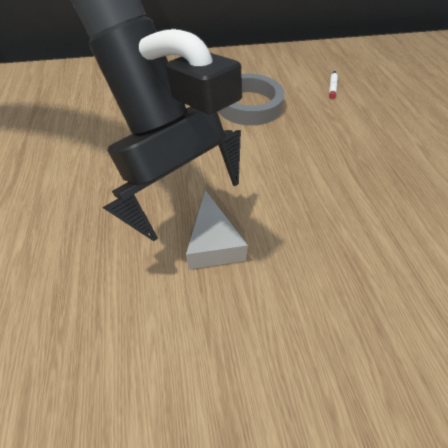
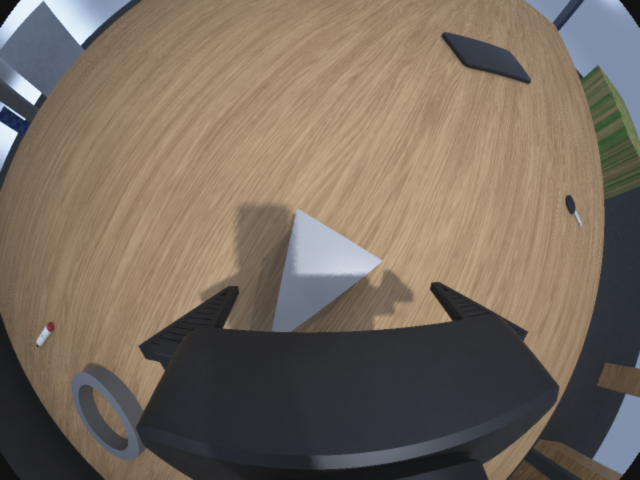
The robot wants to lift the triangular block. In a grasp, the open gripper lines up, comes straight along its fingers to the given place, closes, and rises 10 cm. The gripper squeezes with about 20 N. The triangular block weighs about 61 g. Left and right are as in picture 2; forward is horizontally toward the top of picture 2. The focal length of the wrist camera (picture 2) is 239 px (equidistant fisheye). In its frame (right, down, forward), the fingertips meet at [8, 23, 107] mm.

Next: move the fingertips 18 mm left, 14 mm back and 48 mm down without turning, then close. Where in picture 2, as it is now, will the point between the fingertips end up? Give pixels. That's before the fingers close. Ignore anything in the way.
[303, 307]

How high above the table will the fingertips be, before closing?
9 mm

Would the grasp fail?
No

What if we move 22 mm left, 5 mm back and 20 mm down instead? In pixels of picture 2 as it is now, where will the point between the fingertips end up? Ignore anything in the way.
[293, 296]

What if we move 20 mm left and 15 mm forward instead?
[294, 257]

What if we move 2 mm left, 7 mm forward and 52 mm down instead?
[327, 275]

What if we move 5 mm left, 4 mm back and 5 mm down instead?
[327, 297]

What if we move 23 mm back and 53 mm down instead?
[330, 320]

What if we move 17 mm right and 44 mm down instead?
[357, 286]
